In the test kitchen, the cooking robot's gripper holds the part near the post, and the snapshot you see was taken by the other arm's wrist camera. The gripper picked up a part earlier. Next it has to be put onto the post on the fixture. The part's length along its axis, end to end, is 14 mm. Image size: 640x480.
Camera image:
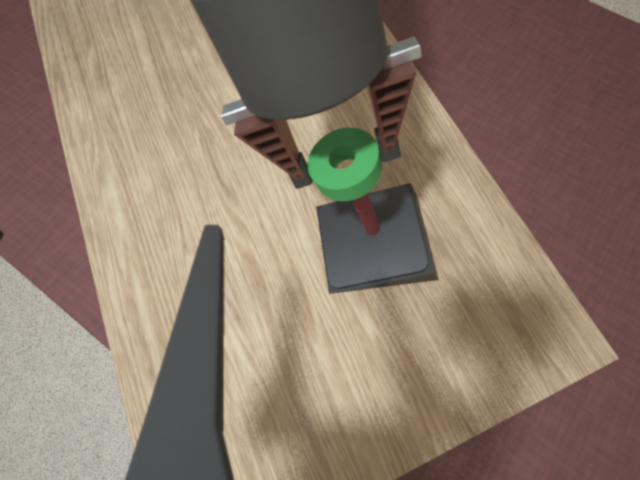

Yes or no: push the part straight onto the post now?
No. Swing the part's rear end 5 degrees to the near side, pivoting on its leading end. Then push it straight on.
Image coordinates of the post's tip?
(362, 202)
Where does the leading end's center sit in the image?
(347, 170)
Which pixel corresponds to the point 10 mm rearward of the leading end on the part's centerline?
(343, 161)
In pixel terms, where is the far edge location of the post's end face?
(359, 195)
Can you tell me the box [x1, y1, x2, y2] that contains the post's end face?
[353, 194, 370, 209]
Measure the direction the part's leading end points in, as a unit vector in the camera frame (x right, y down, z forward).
[0.31, 0.39, 0.87]
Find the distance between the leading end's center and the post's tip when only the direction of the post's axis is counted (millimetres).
45 mm
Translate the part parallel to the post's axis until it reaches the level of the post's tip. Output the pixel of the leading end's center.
(360, 201)
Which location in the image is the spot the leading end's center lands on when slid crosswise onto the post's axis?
(349, 170)
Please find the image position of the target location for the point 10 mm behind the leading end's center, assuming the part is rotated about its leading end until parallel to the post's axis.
(344, 161)
